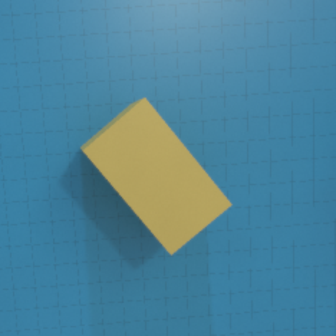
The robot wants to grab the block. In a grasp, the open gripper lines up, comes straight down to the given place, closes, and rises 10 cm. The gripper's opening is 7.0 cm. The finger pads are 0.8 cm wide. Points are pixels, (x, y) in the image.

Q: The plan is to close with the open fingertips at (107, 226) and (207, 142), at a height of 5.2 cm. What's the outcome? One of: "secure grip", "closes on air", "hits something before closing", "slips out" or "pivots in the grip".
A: secure grip
